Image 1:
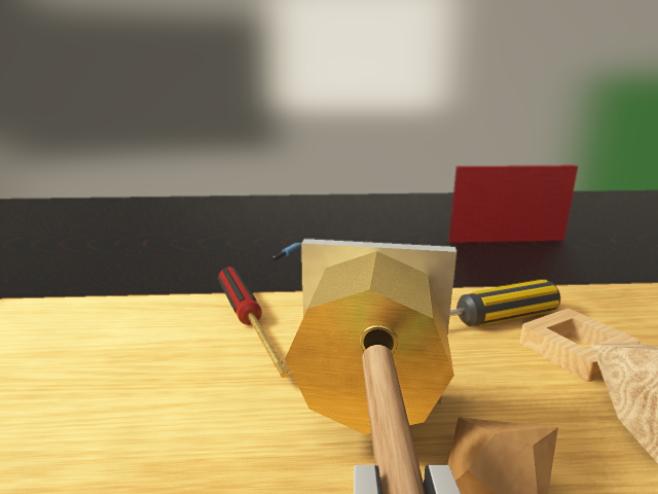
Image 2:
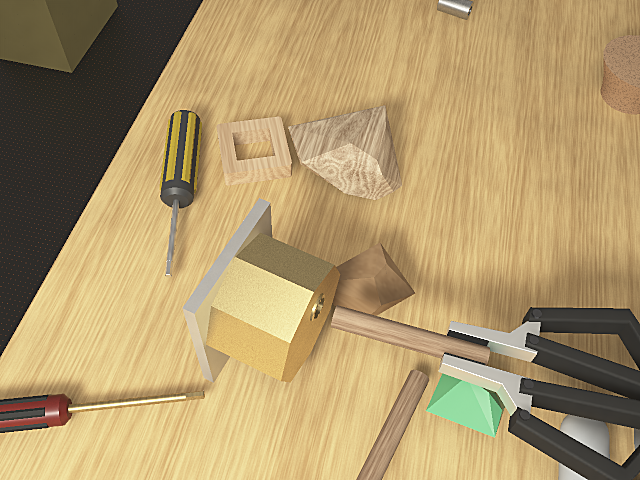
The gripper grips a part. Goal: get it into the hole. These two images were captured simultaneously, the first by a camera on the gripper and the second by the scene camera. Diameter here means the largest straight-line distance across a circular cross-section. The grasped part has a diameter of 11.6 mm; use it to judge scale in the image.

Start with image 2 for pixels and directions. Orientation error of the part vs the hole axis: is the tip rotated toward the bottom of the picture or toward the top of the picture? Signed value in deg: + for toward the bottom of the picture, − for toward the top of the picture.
9
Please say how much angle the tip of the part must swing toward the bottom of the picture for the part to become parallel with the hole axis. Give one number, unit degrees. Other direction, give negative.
-9
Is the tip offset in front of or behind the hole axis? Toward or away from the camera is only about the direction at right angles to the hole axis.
behind
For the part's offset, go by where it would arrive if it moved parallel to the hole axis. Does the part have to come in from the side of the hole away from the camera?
Yes
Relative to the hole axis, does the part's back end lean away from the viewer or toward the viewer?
away
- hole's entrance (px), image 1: [378, 342]
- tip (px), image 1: [377, 358]
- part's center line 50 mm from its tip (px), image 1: [396, 465]
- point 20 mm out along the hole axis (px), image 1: [375, 373]
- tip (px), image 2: [334, 316]
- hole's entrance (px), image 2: [319, 308]
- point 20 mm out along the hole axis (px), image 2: [355, 324]
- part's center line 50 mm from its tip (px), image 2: [431, 343]
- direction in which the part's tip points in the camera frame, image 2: [-0.96, -0.25, 0.15]
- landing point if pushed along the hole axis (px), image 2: [319, 309]
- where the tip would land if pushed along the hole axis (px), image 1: [378, 346]
